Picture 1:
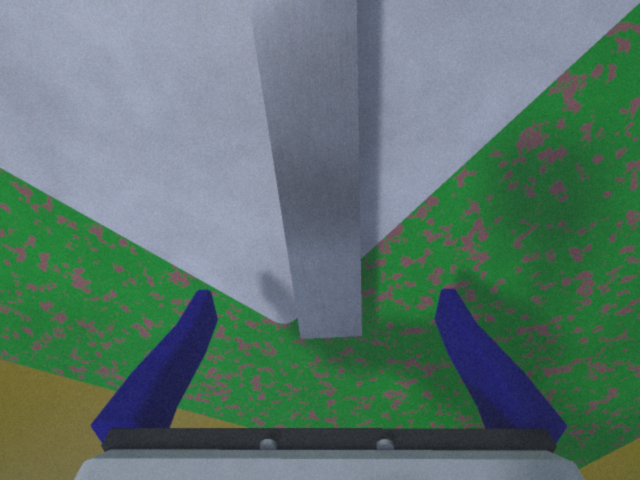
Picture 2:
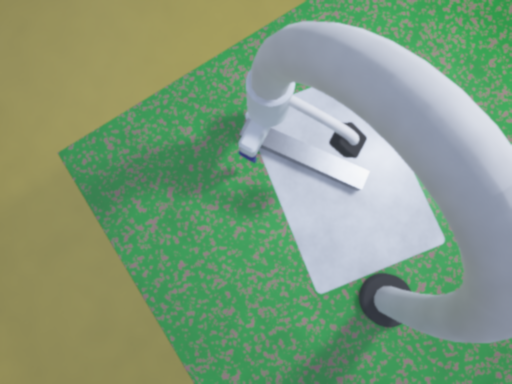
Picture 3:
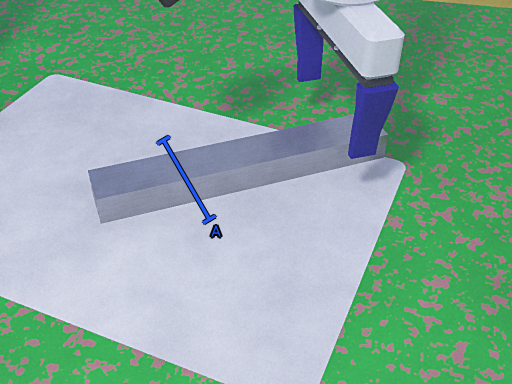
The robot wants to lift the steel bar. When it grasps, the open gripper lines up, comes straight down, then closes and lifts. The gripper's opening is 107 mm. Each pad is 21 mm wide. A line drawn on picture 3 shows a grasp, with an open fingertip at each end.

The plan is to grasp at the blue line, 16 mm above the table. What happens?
It swings in the fingers, since they grip too far from its center of mass.

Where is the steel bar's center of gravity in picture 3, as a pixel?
(243, 163)
